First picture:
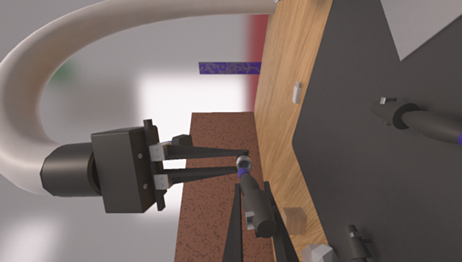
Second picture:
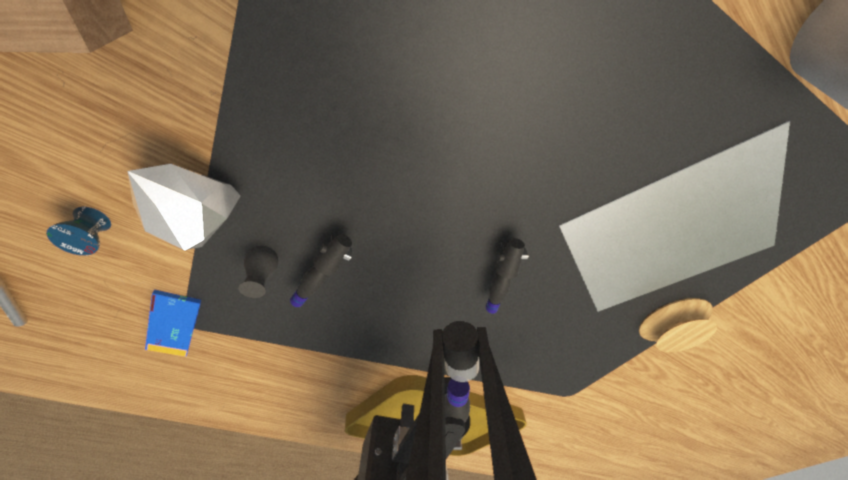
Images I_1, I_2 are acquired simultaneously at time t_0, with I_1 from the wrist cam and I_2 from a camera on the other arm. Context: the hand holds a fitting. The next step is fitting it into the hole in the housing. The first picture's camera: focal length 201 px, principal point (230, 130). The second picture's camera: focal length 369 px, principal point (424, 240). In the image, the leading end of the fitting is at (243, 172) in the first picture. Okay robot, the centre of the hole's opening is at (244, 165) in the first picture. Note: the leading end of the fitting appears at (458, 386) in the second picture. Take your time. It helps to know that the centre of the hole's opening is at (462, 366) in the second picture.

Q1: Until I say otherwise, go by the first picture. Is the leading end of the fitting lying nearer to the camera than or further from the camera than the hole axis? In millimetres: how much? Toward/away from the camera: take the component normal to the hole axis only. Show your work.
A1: The first picture: leading end at (243, 172), hole at (244, 165)
The second picture: leading end at (458, 386), hole at (462, 366)
Let g be the gap along the axis, d the offset away from the first picture's camera, and s the offset to the right in the first picture
s ≈ -2.3 mm
In the first picture it looks 5.9 mm out along the axis: 0.3 g + 0.95 d + 0.02 s = 5.9
In the second picture it looks 8.8 mm out along the axis: 0.5 g - 0.08 d - 0.86 s = 8.8
Solving: g = 13.9 mm, d = 1.9 mm
So: Further, 1.9 mm
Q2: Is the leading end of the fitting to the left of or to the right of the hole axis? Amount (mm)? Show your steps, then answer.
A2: Leading end at (243, 172), hole at (244, 165)
Gap along the axis ≈ 13.9 mm
Pushed straight in, it lands at (242, 167)
Its miss has a component of 2.4 px to the left
Scale that way ≈ 1.02 px/mm
Offset = 2.4 / 1.02 = 2.4 mm
So: Left, 2.4 mm
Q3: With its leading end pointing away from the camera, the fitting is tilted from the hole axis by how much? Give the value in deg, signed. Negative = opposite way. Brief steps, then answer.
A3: Leading end at (243, 172)
50 mm back along its center line: (256, 202)
If it were straight, that would be at (247, 197)
The difference has a component of 7.3 px further from the camera
At about 1.42 px/mm, that's 7.3 / 1.42 = 5.1 mm
Its rear end leans asin(5.1 / 50) = 6° that way, so its leading end points nearer to the camera
So: -6
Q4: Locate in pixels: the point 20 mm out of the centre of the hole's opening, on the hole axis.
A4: (245, 172)
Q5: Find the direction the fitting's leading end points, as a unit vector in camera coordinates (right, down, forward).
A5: [-0.11, -0.21, 0.97]
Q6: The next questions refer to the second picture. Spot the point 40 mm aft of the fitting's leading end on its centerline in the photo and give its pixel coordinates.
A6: (454, 415)
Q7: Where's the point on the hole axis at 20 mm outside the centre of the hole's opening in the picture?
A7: (463, 388)
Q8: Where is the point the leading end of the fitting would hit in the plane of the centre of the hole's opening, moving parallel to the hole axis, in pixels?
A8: (457, 371)
